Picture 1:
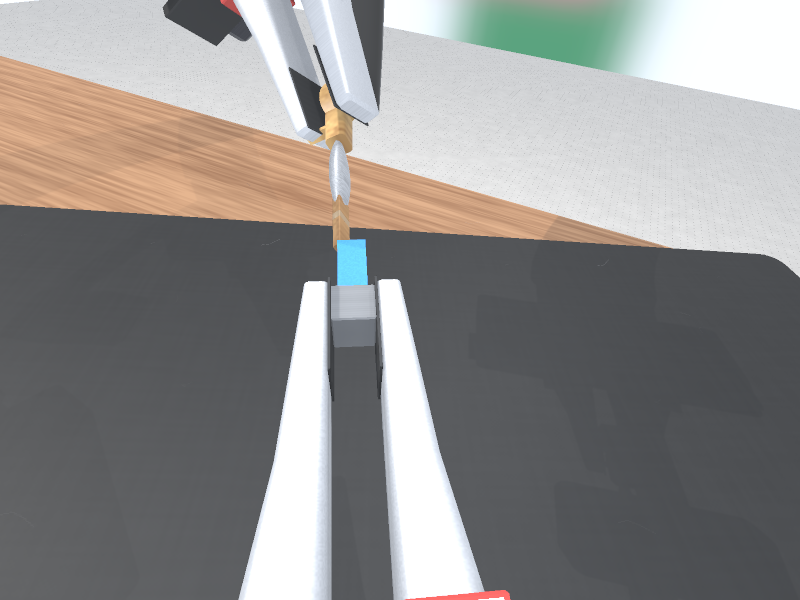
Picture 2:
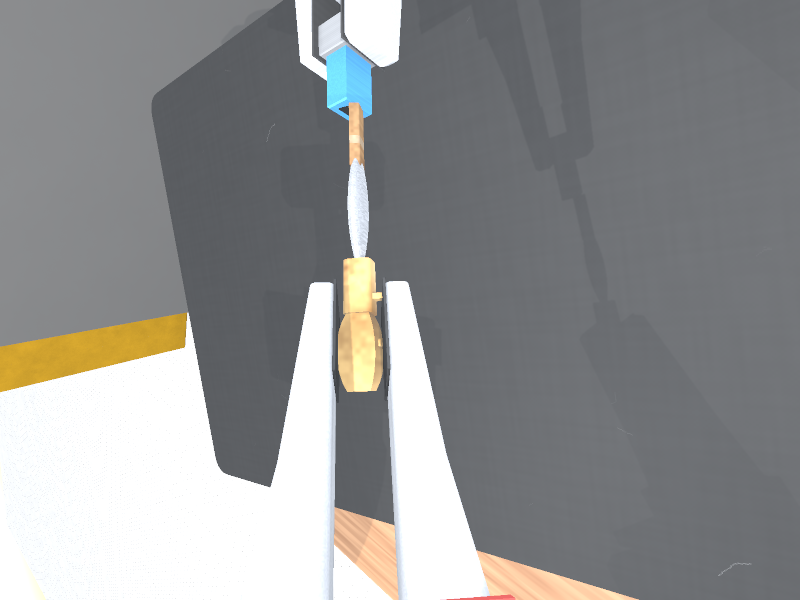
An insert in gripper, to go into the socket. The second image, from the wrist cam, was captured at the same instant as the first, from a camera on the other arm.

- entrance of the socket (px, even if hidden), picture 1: [351, 251]
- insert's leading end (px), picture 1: [341, 250]
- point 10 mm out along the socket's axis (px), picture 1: [350, 223]
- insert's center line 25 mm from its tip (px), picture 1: [339, 184]
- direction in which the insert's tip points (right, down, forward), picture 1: [0.08, 0.83, -0.55]
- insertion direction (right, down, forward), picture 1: [0.08, 0.83, -0.55]
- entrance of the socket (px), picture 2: [350, 111]
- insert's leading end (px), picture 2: [356, 107]
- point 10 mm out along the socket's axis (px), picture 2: [350, 145]
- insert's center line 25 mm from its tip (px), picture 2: [358, 195]
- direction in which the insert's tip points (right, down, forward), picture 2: [-0.03, -0.98, 0.18]
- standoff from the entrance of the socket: 0.2 mm
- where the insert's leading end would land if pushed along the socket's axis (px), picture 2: [356, 107]
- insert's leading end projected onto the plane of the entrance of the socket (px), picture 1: [341, 250]

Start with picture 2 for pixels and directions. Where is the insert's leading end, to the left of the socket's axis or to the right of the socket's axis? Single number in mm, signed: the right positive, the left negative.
1.7

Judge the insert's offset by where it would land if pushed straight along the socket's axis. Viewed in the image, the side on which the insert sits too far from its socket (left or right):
Right

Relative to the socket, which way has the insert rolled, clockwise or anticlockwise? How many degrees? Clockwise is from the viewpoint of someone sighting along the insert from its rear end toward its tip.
26° clockwise

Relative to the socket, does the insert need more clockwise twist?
No.

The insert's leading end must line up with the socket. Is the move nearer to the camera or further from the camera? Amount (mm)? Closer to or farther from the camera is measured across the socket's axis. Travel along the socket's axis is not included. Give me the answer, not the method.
2.2 mm further

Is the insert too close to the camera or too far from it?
Too close
